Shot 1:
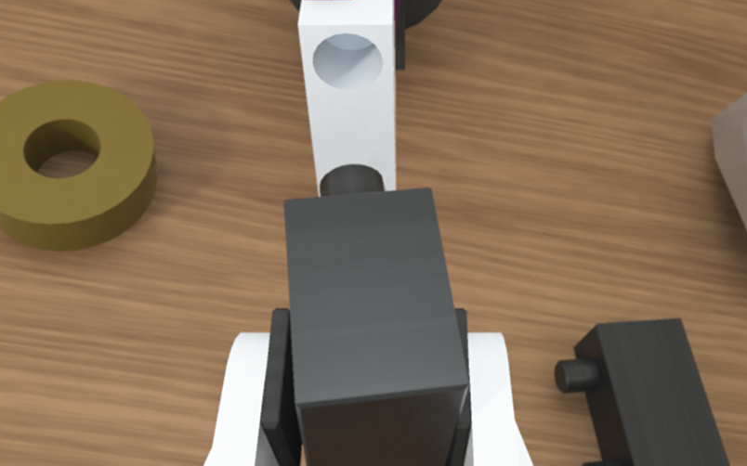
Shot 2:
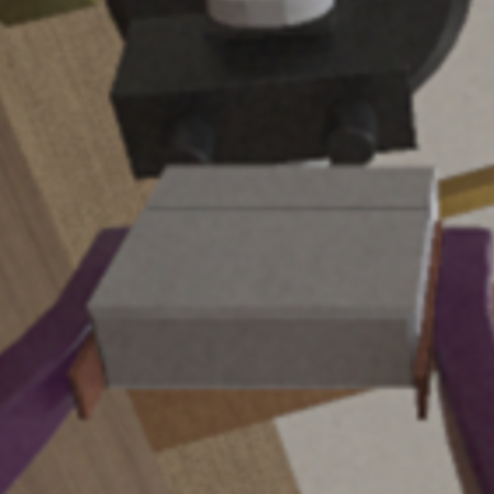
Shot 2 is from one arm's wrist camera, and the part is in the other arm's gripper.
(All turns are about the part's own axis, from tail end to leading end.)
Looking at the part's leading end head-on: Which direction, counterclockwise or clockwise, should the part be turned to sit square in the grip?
clockwise

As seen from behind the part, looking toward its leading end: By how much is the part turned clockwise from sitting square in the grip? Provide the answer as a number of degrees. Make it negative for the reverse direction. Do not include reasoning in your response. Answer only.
3

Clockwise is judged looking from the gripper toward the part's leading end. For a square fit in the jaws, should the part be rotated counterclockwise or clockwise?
counterclockwise

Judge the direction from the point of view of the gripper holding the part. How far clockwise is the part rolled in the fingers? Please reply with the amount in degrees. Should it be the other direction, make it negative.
3
